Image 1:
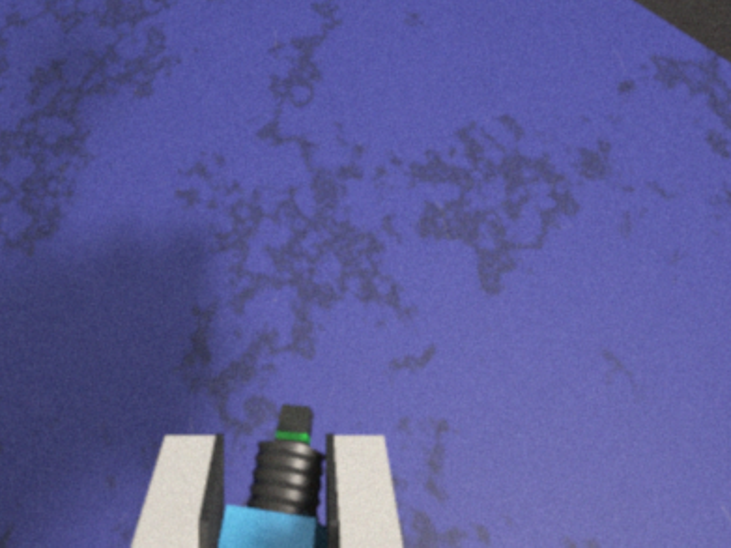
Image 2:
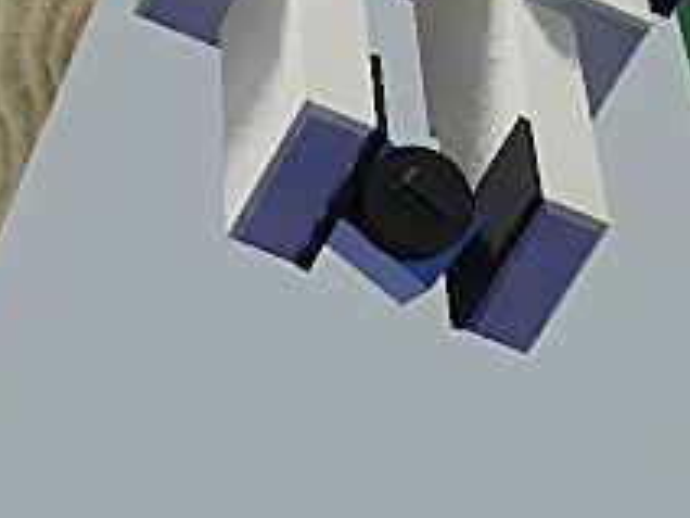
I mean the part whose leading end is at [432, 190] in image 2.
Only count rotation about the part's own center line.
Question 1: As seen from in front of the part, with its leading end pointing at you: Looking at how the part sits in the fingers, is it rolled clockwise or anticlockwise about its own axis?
clockwise
